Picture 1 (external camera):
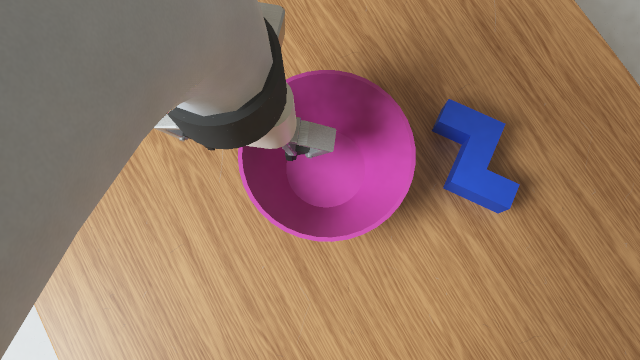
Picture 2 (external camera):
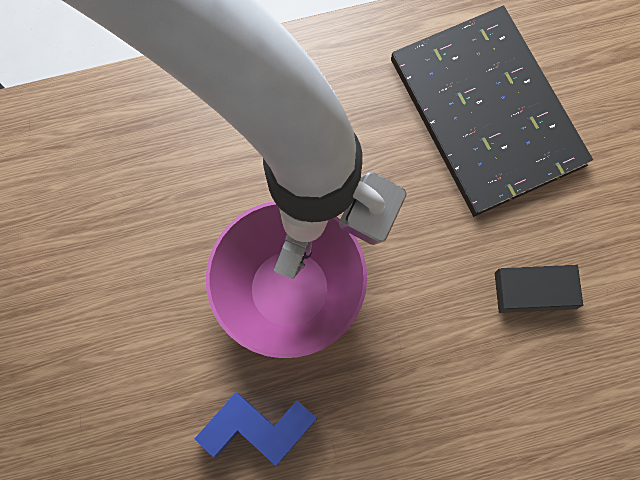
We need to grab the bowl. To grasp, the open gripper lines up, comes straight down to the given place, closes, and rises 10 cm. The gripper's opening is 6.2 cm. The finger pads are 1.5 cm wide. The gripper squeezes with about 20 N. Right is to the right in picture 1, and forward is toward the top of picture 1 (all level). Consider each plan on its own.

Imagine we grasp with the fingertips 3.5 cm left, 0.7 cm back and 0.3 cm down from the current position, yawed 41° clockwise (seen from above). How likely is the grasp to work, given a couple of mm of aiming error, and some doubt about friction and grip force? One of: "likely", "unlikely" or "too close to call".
unlikely

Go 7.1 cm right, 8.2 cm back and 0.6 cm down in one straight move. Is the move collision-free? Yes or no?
No
